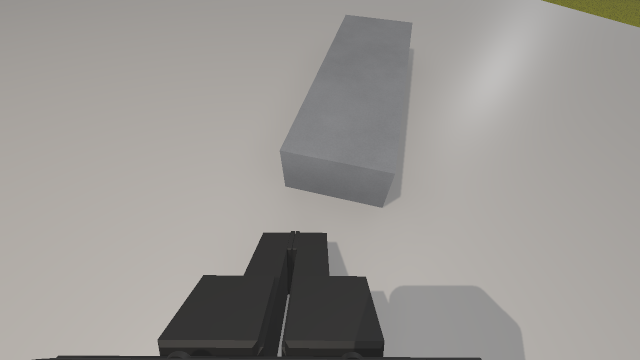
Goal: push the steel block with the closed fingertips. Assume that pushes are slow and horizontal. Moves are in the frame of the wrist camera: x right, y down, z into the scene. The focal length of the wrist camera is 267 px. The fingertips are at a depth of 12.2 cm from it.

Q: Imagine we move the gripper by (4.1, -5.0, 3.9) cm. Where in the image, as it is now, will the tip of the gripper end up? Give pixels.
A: (369, 151)

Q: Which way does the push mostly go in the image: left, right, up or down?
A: up

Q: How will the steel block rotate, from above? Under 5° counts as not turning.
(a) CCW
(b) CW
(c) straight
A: a

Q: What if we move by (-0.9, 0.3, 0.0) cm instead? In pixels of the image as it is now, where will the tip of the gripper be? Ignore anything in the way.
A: (276, 259)
